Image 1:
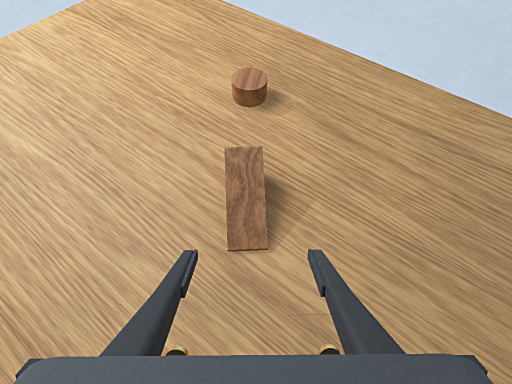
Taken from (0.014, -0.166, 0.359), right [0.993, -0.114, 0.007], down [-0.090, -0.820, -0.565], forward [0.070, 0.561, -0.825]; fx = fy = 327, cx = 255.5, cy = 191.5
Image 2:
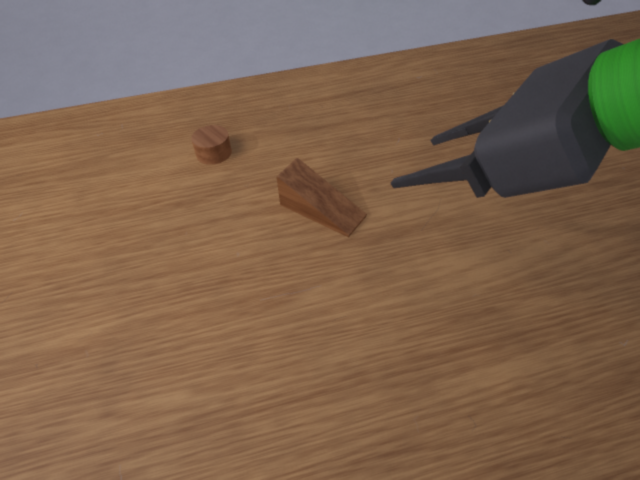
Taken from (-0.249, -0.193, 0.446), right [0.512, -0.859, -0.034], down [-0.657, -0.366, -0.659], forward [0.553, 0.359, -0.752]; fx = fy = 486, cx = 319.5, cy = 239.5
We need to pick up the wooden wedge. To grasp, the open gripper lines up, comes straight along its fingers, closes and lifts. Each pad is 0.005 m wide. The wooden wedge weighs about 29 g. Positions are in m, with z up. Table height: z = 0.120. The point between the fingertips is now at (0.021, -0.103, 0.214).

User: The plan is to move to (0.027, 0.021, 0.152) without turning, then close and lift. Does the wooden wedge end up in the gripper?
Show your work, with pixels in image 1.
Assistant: Open fingertips: (213, 147) and (275, 147)
Their height above the table: 0.032 m
Way in: clear.
The fingers overlap it by 0.008 m from their tips.
Width at the pads: 0.031 m
Once gripped, the pads press on it head-on.
Weight: about 29 g
Center of mass: (245, 190)
The pads can hold that.
Answer: Yes
